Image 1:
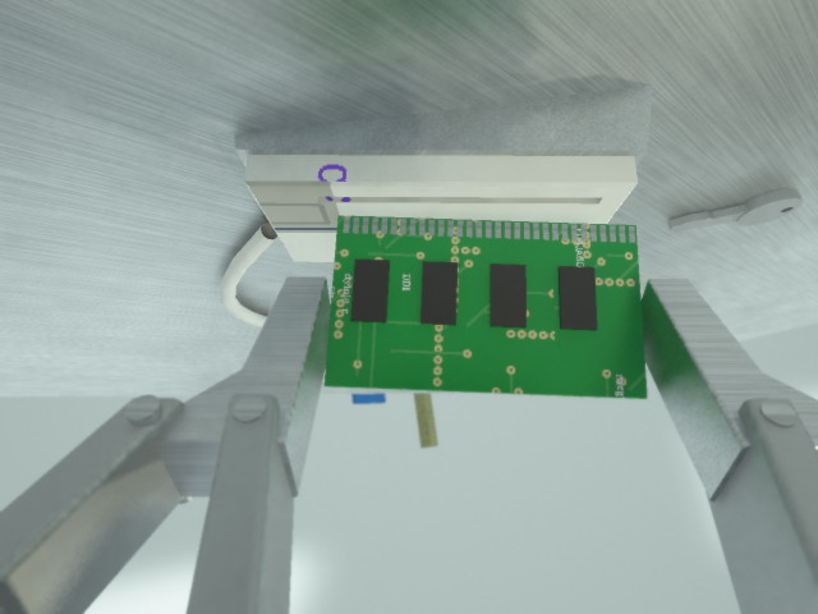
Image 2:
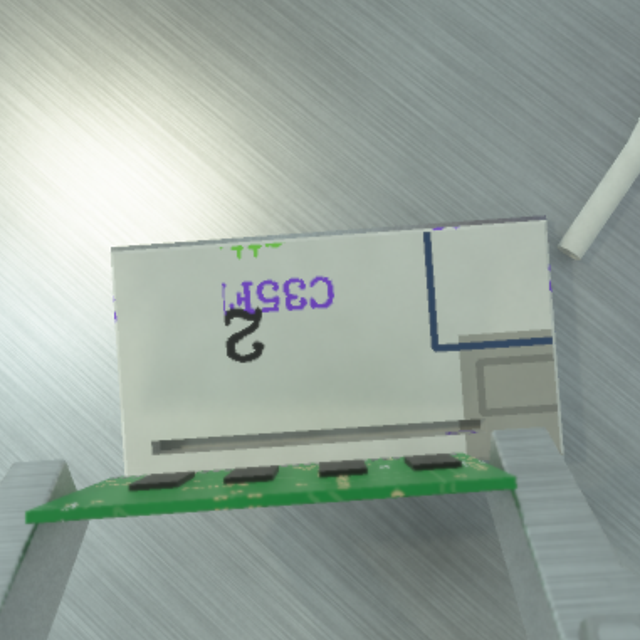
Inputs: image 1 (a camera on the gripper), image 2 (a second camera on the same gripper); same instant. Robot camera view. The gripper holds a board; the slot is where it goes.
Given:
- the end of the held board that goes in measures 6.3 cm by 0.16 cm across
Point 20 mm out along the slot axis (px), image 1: [459, 283]
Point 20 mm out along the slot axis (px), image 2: [313, 453]
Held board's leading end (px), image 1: [485, 221]

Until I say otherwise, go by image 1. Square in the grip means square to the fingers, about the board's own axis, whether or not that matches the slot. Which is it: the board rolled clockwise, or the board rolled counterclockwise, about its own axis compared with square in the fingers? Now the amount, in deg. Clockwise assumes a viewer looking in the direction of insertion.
0°

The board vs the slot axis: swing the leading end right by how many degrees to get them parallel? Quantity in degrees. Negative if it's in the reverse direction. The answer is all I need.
-2
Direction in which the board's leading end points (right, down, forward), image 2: [-0.01, 0.08, 1.00]
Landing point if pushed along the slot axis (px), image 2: [291, 461]
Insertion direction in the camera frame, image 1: [0.01, -0.95, 0.31]
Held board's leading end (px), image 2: [288, 468]

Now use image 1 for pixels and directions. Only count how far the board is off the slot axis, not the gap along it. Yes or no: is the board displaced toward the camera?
Yes

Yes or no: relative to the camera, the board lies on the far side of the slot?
No
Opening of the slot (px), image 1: [458, 200]

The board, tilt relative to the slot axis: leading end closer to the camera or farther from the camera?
Closer
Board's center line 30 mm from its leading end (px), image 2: [275, 493]
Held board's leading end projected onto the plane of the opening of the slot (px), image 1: [484, 190]

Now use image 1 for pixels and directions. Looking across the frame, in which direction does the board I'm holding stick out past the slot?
To the right.

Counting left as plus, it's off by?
-6 mm
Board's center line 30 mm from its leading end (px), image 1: [484, 361]
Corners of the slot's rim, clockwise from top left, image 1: [315, 196], [602, 197], [598, 203], [317, 202]
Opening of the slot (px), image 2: [318, 436]
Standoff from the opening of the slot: 7 mm

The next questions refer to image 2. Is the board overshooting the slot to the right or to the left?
left

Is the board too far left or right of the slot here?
left
